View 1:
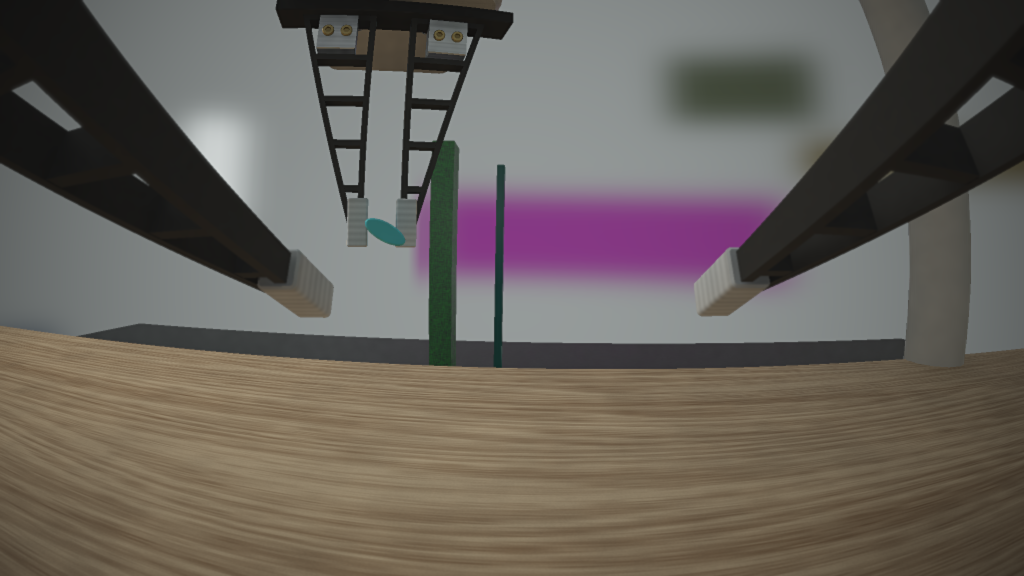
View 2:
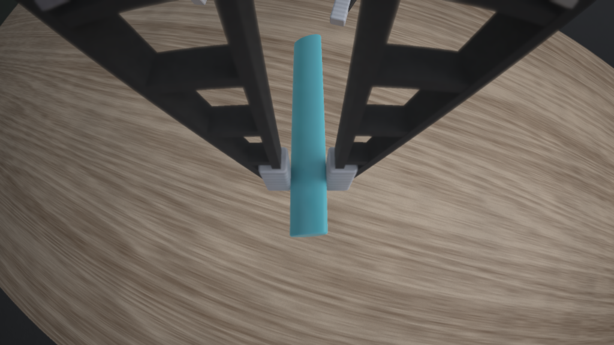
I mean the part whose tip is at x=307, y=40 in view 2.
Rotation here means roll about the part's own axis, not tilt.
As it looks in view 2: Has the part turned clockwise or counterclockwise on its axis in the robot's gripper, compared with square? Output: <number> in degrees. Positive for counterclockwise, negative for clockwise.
28.3
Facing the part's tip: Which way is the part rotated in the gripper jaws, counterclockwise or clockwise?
clockwise
